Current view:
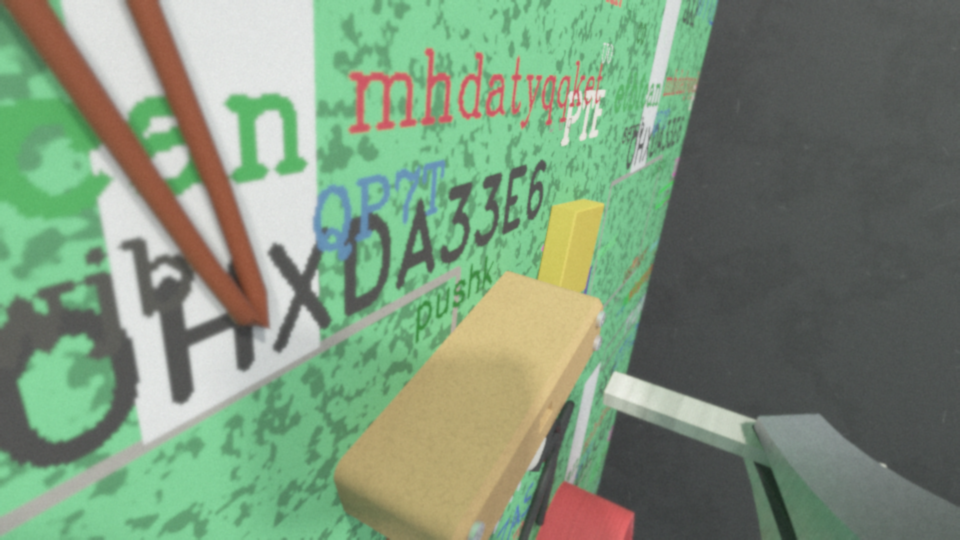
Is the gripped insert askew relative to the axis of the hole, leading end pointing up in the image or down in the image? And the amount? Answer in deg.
1 deg down
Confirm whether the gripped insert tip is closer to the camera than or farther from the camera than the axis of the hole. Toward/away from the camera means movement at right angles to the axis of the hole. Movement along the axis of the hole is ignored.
closer
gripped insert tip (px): [607, 387]
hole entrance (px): [546, 415]
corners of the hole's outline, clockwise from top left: [553, 398], [552, 410], [539, 432], [540, 420]
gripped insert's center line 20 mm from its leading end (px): [697, 419]
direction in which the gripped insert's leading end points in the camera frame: [-0.87, -0.26, 0.43]
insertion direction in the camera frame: [-0.86, -0.27, 0.42]
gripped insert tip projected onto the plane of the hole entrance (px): [558, 368]
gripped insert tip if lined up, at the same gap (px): [594, 435]
